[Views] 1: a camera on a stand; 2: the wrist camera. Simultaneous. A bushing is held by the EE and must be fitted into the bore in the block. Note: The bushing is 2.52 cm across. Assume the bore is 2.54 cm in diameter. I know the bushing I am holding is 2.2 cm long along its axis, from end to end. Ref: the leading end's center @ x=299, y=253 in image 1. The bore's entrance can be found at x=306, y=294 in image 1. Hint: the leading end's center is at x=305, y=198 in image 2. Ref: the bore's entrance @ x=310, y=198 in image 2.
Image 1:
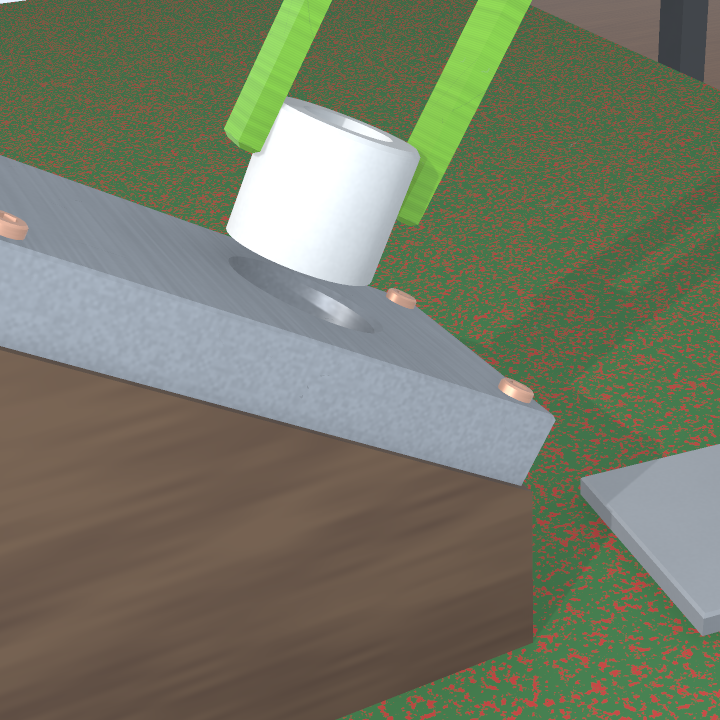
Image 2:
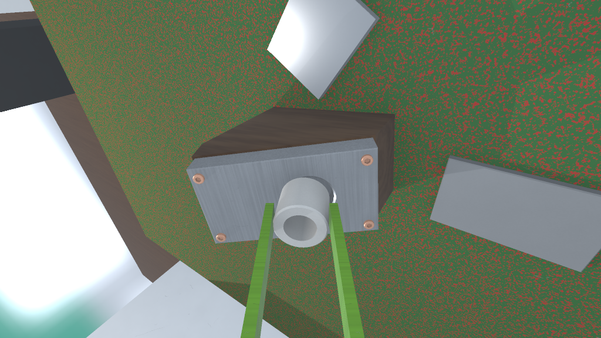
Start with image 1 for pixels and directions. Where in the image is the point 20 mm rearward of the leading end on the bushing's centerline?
x=342, y=138
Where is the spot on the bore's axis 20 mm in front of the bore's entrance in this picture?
x=358, y=181
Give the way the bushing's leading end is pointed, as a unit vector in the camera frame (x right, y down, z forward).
[-0.36, 0.89, 0.27]
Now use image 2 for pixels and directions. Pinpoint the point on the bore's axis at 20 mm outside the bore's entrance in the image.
x=310, y=222
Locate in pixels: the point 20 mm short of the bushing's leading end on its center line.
x=300, y=224
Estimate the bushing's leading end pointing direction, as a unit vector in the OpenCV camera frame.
[0.11, -0.51, 0.85]
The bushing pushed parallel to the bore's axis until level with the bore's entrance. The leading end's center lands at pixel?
x=305, y=192
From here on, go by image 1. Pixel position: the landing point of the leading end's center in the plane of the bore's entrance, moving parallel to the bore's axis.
x=286, y=282
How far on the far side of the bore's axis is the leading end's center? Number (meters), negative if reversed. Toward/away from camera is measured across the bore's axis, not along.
0.002
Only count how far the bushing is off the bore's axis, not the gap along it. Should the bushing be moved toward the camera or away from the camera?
toward the camera
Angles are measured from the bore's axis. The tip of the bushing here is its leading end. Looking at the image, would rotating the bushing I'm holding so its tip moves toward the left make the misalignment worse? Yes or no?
No
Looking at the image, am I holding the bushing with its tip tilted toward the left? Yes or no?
No
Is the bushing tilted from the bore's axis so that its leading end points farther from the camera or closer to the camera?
farther
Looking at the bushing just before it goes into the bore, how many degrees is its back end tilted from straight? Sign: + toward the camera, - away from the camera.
+3.0°
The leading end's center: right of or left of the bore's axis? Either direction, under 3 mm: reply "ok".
left
